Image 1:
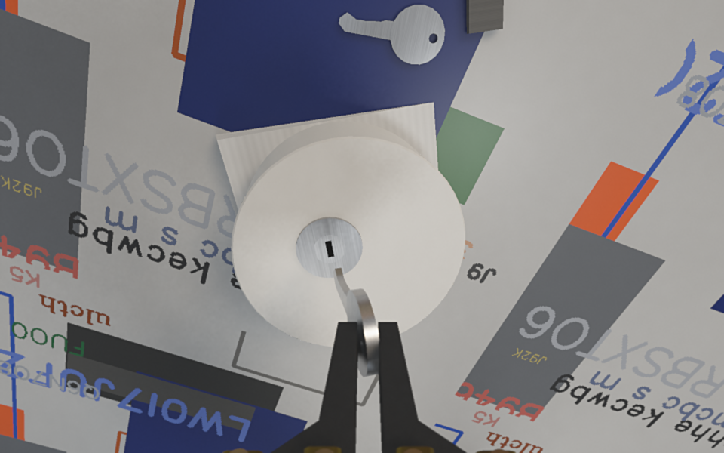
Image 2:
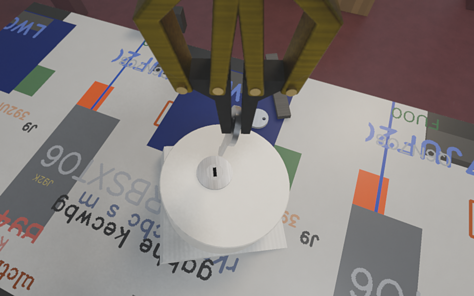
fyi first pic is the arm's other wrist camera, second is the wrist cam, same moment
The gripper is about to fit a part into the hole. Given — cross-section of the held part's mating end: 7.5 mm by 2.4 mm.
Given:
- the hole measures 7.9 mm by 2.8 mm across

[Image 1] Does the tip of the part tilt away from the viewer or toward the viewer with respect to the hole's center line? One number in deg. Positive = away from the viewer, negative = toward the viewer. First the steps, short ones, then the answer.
Tip at [336, 273]
30 mm back along its center line: [357, 321]
If it were straight, that would be at [343, 325]
The difference has a component of 1.6 px toward the viewer
At about 2.79 px/mm, that's 1.6 / 2.79 = 0.6 mm
Its rear end leans asin(0.6 / 30) = 1° that way, so its tip points away from the viewer
=> 1
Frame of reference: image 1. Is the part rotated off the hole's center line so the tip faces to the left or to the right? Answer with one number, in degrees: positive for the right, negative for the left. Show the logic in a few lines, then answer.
Tip at [336, 273]
30 mm back along its center line: [357, 321]
If it were straight, that would be at [343, 325]
The difference has a component of 14.3 px to the right
At about 3.43 px/mm, that's 14.3 / 3.43 = 4.2 mm
Its rear end leans asin(4.2 / 30) = 8° that way, so its tip points to the left
=> -8
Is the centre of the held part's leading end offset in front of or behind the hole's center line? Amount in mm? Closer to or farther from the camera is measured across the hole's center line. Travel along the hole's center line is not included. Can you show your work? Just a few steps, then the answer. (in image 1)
Image 1: tip at [336, 273], hole at [329, 249]
Image 2: tip at [219, 153], hole at [214, 172]
Let g be the gap along the axis, d the offset away from image 1's camera, and s the offset to the right in image 1
s ≈ 1.6 mm
In image 1 it looks 9.0 mm out along the axis: 0.45 g + 0.89 d - 0.01 s = 9.0
In image 2 it looks 13.3 mm out along the axis: 0.39 g - 0.91 d + 0.16 s = 13.3
Solving: g = 26.2 mm, d = -3.1 mm
=> in front, 3.1 mm
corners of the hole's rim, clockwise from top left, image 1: [324, 241], [331, 240], [334, 256], [328, 257]
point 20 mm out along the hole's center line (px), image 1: [332, 272]
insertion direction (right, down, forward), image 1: [-0.12, -0.40, 0.91]
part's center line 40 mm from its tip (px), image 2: [235, 121]
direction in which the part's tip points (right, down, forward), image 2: [-0.28, 0.47, 0.84]
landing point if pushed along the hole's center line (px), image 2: [216, 168]
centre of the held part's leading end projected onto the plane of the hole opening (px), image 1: [332, 241]
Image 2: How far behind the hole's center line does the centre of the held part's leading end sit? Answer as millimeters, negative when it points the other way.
3.5
